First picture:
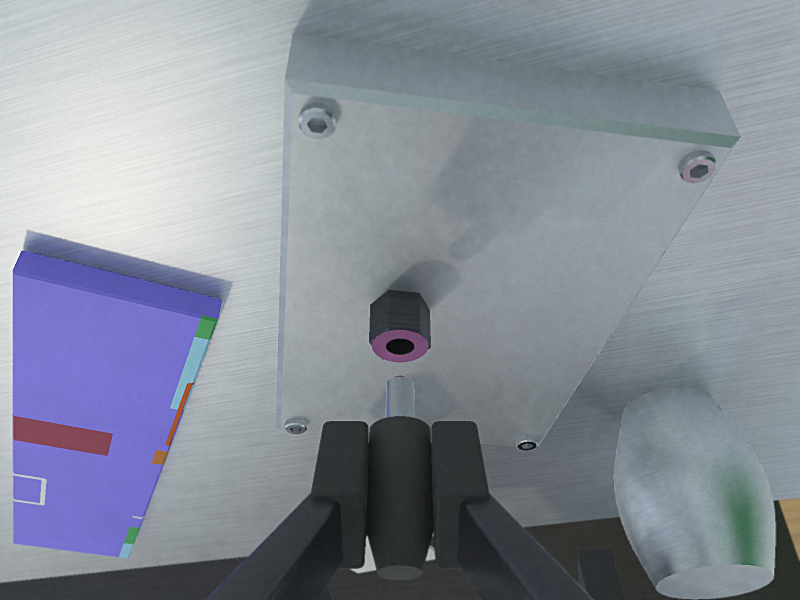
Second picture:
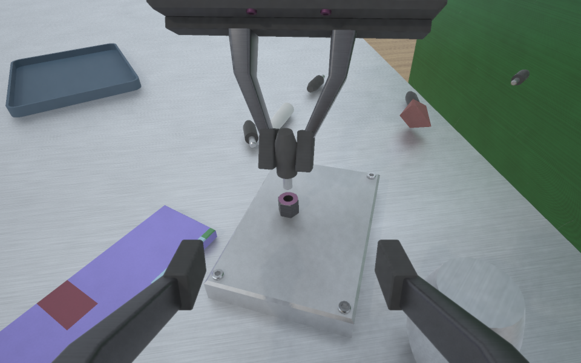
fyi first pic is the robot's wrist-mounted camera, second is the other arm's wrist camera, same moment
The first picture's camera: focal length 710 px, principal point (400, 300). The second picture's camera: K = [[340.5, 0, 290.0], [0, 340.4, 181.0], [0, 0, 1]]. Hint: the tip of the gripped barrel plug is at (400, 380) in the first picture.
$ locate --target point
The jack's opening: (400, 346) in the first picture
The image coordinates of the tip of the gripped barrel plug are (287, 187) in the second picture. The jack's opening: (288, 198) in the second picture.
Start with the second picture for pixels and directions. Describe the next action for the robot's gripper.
It's lined up and straight, so slide it straight in.
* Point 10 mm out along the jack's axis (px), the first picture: (400, 388)
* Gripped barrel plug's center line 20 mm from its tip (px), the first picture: (399, 476)
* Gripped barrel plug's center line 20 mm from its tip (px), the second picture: (286, 159)
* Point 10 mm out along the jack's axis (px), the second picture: (287, 185)
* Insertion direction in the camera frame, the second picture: [0.03, 0.78, 0.63]
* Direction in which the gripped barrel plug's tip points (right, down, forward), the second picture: [0.03, 0.78, 0.63]
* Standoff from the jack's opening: 8.2 mm
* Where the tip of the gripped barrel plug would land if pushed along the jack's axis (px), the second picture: (288, 198)
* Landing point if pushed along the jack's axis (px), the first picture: (400, 346)
